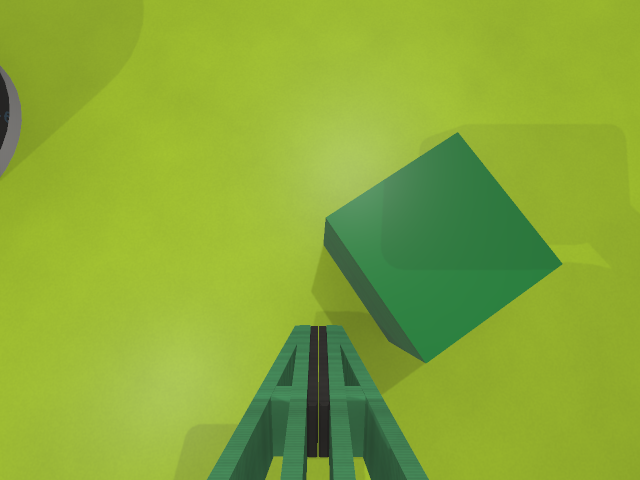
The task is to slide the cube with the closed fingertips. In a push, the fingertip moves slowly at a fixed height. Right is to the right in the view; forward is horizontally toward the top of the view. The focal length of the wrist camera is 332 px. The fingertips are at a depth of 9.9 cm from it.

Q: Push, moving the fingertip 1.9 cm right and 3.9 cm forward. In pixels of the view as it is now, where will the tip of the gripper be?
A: [377, 218]

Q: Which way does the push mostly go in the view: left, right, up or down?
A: up

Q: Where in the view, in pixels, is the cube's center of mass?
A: [418, 252]

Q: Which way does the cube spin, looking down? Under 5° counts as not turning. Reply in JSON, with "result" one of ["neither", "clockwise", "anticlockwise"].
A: {"result": "clockwise"}

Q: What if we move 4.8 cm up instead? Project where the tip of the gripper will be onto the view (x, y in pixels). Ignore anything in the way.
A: [318, 387]

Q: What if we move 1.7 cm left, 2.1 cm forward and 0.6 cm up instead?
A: [260, 274]
